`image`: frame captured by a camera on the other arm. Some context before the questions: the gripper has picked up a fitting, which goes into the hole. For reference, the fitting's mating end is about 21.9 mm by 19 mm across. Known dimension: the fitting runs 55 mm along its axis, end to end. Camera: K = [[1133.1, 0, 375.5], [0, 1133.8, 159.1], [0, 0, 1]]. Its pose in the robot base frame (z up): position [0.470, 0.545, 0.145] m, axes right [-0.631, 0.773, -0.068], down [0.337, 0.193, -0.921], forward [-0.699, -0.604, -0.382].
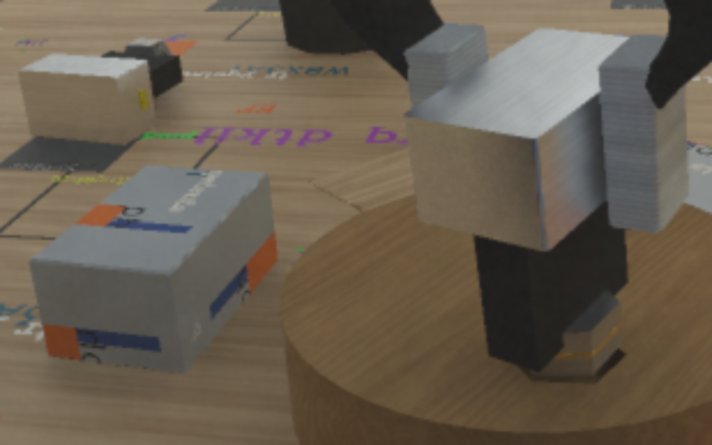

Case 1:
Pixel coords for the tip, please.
(563, 347)
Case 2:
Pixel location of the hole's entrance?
(564, 352)
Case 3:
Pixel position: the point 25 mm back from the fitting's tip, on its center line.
(552, 231)
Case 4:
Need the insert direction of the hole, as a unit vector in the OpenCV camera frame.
[0.07, 0.92, 0.38]
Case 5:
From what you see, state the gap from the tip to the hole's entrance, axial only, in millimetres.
1.1
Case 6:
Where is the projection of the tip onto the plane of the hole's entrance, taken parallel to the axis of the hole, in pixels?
(563, 352)
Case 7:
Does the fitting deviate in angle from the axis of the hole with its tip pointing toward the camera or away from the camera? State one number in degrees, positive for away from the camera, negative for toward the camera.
2.8
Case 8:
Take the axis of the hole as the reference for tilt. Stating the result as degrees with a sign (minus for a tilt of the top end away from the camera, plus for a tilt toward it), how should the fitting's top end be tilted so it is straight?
-2.8°
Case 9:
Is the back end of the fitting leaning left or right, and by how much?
Left, 4.2°
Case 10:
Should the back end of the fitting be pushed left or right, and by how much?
Right, 4.2°
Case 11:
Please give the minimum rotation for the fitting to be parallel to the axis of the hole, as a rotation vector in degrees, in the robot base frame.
[-2, -5, 0]
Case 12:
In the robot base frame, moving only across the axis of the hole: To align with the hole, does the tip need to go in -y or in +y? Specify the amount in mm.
0.1 mm +y
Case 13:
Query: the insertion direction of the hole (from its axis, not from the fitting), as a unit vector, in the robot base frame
[0.00, 0.00, -1.00]
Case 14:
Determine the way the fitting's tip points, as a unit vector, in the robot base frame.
[-0.08, 0.04, -1.00]
